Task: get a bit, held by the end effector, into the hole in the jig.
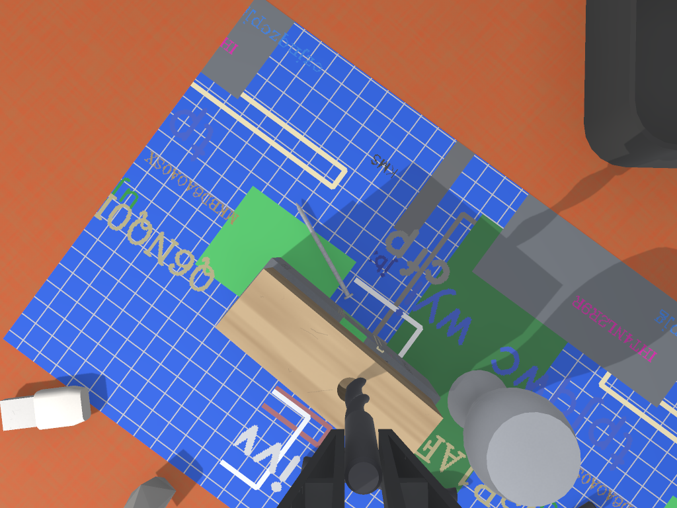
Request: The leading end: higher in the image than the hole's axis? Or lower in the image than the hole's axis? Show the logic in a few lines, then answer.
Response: Leading end at [356, 385], hole at [349, 390]
Gap along the axis ≈ 3.6 mm
Pushed straight in, it lands at [355, 382]
Its miss has a component of 7.4 px up in the image
Scale that way ≈ 2.54 px/mm
Offset = 7.4 / 2.54 = 2.9 mm
=> higher
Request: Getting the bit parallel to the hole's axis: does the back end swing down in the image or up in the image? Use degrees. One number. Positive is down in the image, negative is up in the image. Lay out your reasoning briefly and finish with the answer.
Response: Leading end at [356, 385]
50 mm back along its center line: [359, 431]
If it were straight, that would be at [361, 430]
The difference has a component of 1.2 px down in the image
At about 3.5 px/mm, that's 1.2 / 3.5 = 0.3 mm
Its back end leans asin(0.3 / 50) = 0° that way
=> 0
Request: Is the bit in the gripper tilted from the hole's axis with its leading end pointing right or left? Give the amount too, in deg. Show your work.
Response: Leading end at [356, 385]
50 mm back along its center line: [359, 431]
If it were straight, that would be at [361, 430]
The difference has a component of 1.7 px left
At about 3.49 px/mm, that's 1.7 / 3.49 = 0.5 mm
Its back end leans asin(0.5 / 50) = 1° that way, so its leading end points right
=> right, 1°
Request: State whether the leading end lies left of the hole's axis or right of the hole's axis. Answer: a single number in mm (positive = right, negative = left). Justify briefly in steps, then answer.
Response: Leading end at [356, 385], hole at [349, 390]
Gap along the axis ≈ 3.6 mm
Pushed straight in, it lands at [355, 382]
Its miss has a component of 6.3 px right
Scale that way ≈ 2.53 px/mm
Offset = 6.3 / 2.53 = 2.5 mm
=> 2.5
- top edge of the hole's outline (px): [349, 377]
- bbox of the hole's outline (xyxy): [337, 377, 362, 402]
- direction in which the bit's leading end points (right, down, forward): [0.01, 0.00, 1.00]
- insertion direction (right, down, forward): [0.00, 0.01, 1.00]
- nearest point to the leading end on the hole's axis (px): [349, 392]
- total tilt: 1°
